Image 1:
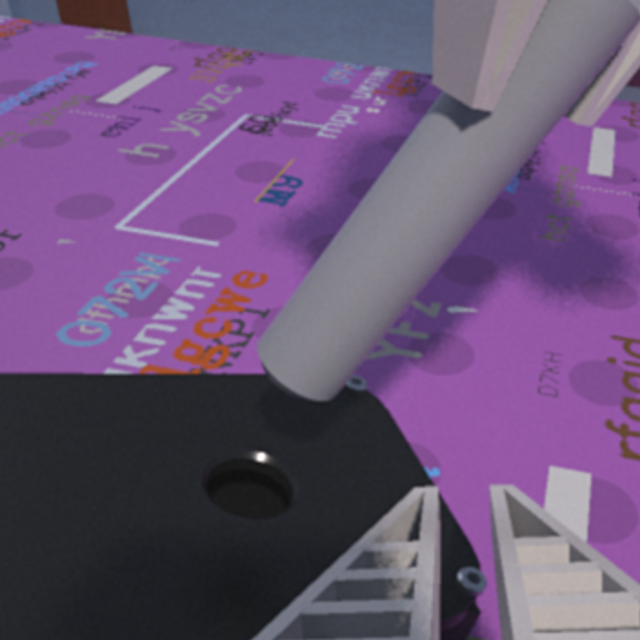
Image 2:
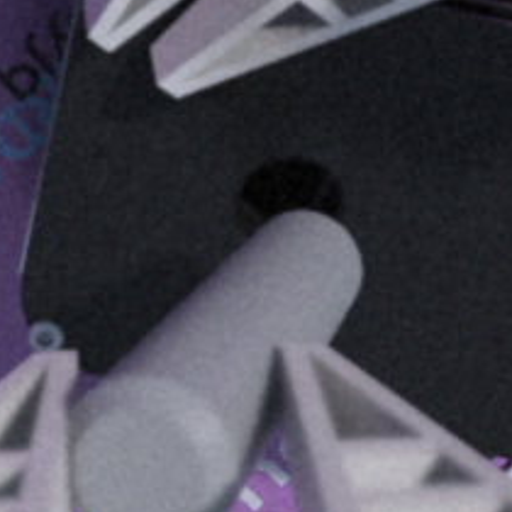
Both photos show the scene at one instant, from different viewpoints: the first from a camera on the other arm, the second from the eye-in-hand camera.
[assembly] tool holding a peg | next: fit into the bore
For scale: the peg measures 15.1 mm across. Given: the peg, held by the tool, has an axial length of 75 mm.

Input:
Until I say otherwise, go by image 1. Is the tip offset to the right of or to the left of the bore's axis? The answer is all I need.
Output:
right
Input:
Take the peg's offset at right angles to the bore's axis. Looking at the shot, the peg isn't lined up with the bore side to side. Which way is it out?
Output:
Right
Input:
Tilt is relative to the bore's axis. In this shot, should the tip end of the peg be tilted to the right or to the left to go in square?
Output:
It should be tilted to the right.
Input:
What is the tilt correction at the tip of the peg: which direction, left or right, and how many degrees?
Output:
Right, 18°
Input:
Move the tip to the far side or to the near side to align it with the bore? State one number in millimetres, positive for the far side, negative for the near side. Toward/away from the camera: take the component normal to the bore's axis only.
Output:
1
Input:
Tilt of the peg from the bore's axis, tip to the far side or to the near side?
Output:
near side
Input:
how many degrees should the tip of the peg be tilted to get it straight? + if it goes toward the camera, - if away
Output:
-4°
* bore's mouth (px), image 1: (251, 483)
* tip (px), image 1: (291, 375)
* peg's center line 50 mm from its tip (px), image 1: (487, 123)
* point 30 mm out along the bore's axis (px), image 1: (291, 346)
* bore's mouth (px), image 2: (288, 210)
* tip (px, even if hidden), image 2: (306, 264)
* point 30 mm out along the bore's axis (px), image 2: (311, 290)
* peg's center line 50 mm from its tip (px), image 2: (214, 381)
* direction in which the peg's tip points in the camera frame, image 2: [0.29, -0.11, 0.95]
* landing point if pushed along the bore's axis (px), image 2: (287, 199)
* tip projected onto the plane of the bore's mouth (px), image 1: (257, 489)
